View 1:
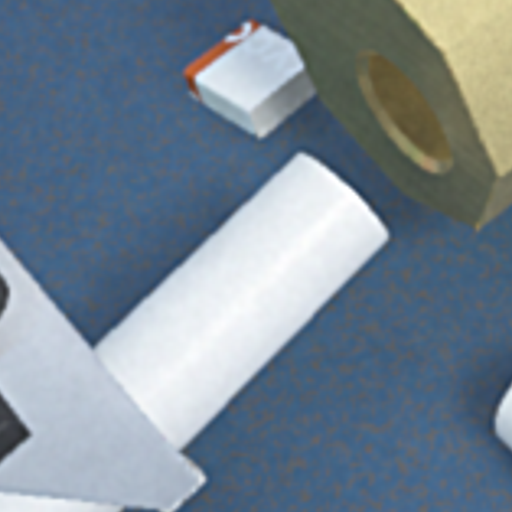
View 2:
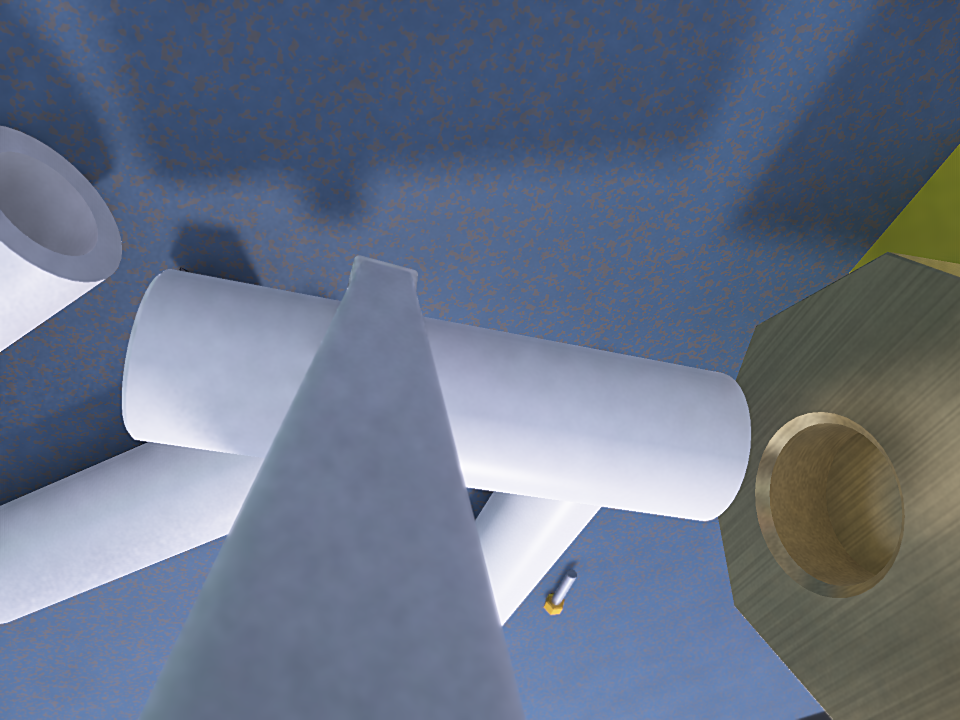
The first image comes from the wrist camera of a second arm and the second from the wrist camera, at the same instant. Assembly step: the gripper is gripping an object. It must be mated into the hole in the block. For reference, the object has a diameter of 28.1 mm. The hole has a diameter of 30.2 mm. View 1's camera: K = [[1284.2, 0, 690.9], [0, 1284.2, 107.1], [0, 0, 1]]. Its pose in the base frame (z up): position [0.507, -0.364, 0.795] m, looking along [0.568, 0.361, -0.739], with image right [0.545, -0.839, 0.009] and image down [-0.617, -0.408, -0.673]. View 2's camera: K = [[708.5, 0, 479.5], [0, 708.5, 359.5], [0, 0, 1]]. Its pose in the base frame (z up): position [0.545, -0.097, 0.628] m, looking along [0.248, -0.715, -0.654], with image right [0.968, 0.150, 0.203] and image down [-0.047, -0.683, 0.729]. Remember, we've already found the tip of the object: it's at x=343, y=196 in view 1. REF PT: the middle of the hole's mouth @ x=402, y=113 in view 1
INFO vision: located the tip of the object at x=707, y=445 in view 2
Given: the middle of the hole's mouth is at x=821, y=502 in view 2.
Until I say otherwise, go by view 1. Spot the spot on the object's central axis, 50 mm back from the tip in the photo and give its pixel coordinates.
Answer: x=176, y=361
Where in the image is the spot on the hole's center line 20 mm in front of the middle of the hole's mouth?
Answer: x=332, y=161
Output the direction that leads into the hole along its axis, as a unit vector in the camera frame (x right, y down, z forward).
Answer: [0.68, -0.54, 0.50]
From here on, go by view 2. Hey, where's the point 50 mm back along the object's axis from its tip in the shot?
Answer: x=450, y=403
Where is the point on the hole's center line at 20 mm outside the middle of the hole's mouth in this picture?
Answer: x=736, y=503
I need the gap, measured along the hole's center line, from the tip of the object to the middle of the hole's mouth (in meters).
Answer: 0.0199 m
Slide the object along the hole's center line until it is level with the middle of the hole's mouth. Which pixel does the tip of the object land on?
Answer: x=788, y=447
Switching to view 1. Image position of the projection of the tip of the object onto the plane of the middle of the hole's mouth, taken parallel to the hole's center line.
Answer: x=411, y=148
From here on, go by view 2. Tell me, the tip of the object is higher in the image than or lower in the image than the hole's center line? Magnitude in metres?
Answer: Higher, 0.0105 m
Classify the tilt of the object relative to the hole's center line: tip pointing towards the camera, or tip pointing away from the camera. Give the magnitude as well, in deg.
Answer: Towards, 9.1 deg
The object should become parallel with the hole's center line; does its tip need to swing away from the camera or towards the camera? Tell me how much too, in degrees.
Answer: Away, 9.1 deg
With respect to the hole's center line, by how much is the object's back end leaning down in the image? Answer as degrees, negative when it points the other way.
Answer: -7.6
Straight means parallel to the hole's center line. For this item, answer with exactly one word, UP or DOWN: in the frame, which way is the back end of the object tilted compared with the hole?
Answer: UP
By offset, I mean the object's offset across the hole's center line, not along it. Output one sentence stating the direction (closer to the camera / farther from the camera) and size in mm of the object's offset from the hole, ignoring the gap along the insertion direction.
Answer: The object is 7.3 mm farther from the camera.
